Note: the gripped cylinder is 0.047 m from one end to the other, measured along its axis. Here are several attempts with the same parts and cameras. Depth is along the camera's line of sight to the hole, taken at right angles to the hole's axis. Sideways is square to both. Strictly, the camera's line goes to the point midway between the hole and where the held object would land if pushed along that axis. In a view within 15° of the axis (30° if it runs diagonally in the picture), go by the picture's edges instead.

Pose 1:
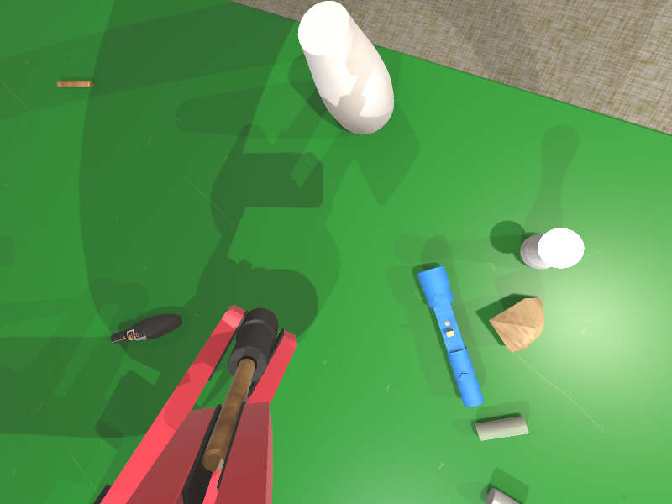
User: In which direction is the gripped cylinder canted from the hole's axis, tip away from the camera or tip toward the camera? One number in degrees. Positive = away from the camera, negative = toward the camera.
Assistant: 0
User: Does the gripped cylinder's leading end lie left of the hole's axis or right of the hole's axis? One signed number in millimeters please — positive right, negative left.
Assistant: 0.0
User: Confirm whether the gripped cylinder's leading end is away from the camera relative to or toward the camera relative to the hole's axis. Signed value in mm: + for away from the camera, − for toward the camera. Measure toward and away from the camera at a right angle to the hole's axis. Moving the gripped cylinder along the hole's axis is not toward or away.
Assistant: 0.0
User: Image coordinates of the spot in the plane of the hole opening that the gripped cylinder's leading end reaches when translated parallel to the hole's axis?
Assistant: (247, 365)
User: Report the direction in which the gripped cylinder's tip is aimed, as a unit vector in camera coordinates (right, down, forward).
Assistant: [-0.10, -0.14, 0.98]

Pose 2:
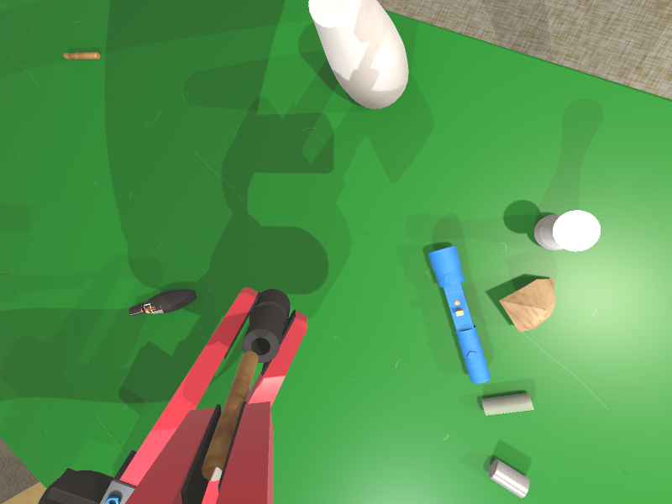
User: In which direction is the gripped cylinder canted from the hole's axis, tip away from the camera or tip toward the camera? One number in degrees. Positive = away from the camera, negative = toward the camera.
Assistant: -2
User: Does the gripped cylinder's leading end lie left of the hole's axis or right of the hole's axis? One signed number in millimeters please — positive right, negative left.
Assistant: -2.3
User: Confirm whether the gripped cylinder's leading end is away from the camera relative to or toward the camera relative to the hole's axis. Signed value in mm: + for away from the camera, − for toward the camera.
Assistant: 1.8
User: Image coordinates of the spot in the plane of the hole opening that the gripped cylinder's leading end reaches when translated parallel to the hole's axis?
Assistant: (253, 349)
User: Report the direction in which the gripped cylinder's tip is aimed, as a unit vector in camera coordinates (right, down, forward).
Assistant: [-0.06, -0.26, 0.96]

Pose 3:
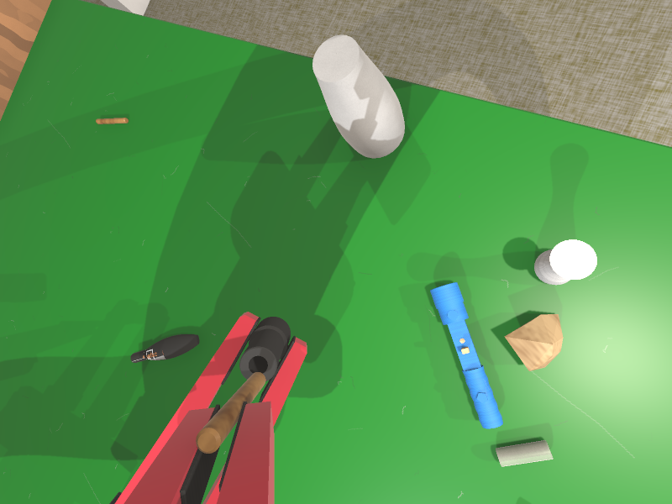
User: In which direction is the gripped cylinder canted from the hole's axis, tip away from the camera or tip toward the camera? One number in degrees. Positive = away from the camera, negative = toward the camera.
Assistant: 5
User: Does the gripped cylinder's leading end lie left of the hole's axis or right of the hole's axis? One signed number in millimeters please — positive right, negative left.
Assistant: 2.1
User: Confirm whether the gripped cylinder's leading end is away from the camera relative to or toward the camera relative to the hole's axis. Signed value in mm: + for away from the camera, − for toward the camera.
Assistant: 3.5
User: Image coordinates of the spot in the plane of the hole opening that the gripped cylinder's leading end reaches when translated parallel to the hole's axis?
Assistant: (259, 376)
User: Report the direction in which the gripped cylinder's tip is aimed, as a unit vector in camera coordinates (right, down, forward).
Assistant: [0.02, 0.07, 1.00]

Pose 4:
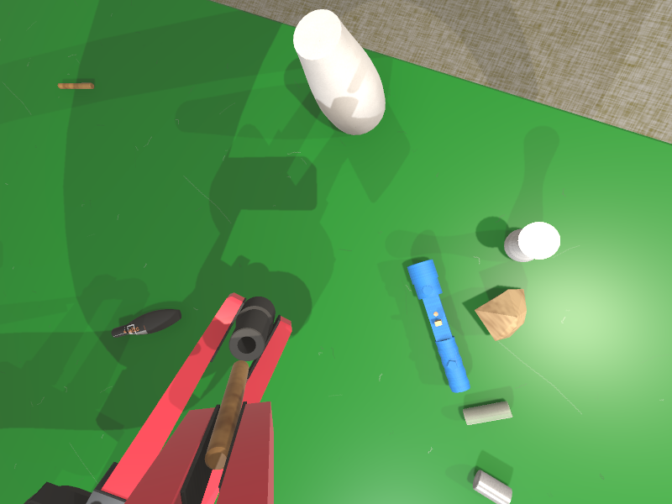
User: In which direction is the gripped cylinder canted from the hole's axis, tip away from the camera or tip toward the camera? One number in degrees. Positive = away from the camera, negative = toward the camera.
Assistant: 2
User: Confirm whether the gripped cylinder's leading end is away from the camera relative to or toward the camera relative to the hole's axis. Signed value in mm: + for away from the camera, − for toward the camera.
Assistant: 3.0
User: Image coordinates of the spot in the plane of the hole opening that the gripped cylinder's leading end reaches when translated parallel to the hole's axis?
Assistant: (245, 352)
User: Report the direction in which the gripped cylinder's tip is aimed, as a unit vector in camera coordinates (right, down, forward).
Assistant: [-0.15, -0.12, 0.98]
